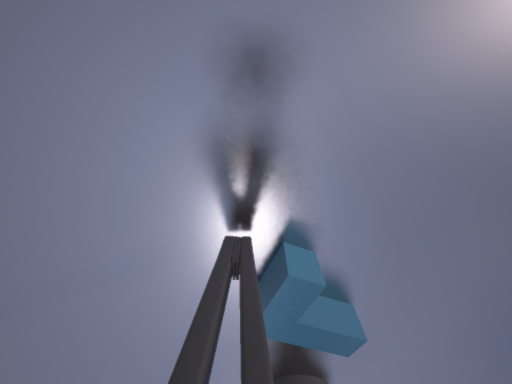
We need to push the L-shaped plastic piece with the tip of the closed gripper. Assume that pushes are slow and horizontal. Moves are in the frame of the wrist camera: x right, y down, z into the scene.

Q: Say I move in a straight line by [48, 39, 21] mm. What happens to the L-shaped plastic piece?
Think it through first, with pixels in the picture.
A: The push goes from [238, 244] to [300, 287].
In the picture, it goes mostly right.
The center of mass is at [300, 307].
The push's line passes above the center of mass.
Pushing right, above the center of mass, turns it clockwise.
Answer: It slides, and turns clockwise by about 20° (seen from above).

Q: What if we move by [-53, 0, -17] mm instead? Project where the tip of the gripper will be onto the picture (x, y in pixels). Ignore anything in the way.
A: [149, 251]
